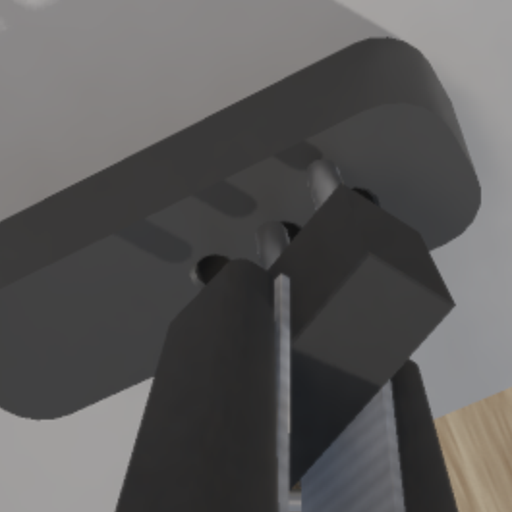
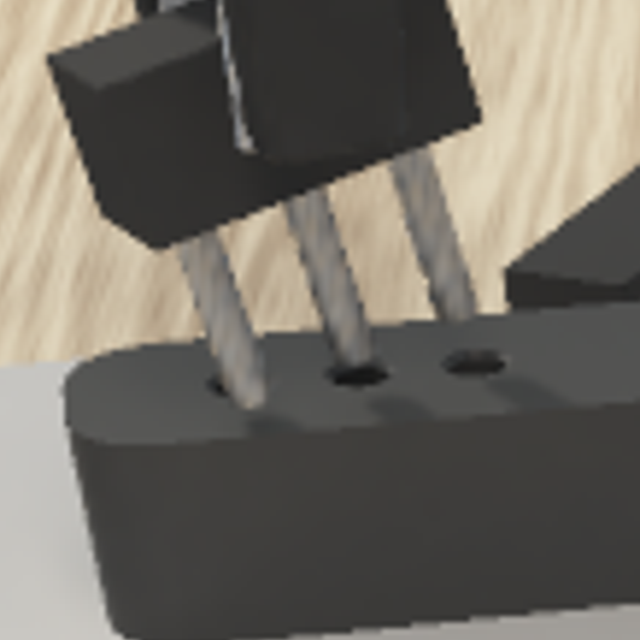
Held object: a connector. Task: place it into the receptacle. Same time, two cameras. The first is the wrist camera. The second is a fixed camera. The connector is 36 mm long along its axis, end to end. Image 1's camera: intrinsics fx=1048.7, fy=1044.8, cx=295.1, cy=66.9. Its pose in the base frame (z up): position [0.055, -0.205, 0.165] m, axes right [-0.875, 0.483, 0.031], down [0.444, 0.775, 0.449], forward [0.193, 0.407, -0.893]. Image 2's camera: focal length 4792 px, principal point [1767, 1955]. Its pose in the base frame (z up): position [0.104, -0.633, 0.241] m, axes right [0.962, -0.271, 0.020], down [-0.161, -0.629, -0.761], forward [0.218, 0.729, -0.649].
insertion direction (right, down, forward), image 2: [-0.02, 0.76, 0.65]
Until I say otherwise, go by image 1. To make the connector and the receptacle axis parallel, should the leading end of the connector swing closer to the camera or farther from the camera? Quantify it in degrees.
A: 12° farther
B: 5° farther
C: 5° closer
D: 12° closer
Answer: C
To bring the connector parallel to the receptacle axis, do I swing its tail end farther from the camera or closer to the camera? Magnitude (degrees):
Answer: 5° farther
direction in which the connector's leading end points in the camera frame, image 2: [0.11, 0.72, 0.69]
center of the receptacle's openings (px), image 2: [360, 372]
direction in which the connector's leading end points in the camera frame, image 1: [-0.15, -0.37, 0.92]
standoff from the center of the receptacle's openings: 3.6 mm
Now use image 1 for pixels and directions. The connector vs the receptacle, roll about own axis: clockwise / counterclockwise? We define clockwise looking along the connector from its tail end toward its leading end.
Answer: counterclockwise
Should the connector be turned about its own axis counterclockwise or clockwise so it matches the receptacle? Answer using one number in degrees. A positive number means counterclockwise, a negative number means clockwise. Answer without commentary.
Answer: -23
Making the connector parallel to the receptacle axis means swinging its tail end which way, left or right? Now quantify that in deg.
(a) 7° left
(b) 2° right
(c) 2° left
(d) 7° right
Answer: a
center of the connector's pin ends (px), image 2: [355, 354]
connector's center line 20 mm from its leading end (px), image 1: [290, 315]
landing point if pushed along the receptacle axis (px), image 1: [270, 220]
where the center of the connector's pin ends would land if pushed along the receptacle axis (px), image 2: [361, 388]
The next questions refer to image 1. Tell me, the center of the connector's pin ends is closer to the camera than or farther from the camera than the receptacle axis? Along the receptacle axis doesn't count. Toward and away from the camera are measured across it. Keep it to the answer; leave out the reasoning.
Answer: closer
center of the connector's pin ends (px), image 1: [271, 235]
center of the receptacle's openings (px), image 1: [283, 241]
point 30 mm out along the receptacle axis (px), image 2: [309, 81]
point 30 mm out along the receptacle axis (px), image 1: [288, 385]
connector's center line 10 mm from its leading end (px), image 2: [324, 261]
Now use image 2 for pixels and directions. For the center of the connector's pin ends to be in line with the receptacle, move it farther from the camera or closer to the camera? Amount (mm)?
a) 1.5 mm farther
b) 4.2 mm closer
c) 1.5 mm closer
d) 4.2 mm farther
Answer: d
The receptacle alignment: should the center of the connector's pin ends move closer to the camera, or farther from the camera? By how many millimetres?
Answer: 4.2 mm farther
